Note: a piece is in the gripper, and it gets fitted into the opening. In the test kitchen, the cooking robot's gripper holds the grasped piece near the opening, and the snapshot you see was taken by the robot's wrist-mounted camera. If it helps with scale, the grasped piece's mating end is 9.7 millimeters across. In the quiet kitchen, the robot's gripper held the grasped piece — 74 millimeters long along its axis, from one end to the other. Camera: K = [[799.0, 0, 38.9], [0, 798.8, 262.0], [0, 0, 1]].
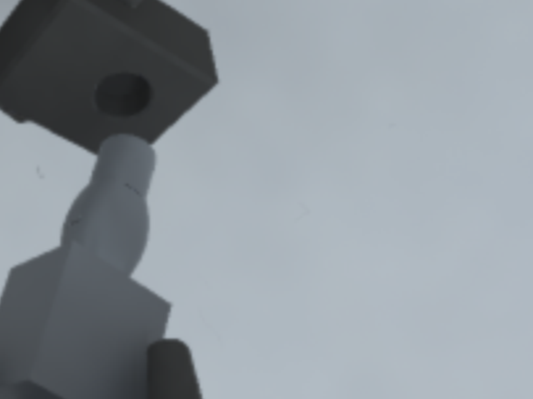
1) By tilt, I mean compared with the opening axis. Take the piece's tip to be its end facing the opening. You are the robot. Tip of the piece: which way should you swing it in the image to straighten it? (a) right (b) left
b
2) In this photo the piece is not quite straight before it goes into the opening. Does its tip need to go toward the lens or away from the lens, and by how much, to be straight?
Away from the lens, 7°
